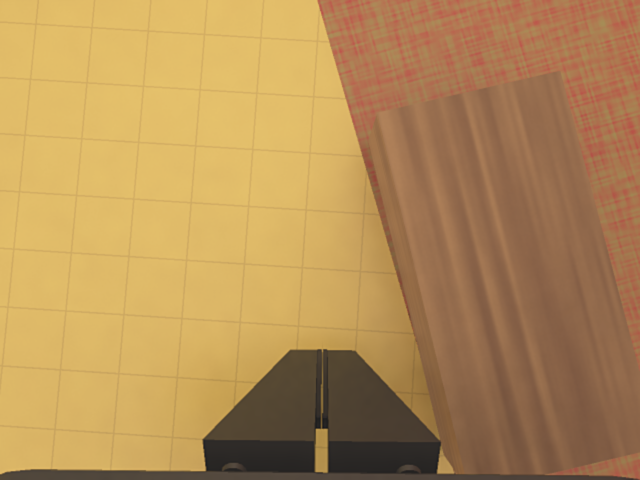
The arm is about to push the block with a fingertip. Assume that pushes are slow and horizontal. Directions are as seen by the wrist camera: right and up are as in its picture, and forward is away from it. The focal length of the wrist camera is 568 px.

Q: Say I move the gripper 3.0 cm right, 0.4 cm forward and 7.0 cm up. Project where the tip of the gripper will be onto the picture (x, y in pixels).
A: (423, 117)

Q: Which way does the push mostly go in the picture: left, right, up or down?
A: up

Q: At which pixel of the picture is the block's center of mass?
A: (497, 276)

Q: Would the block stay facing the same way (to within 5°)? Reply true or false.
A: false
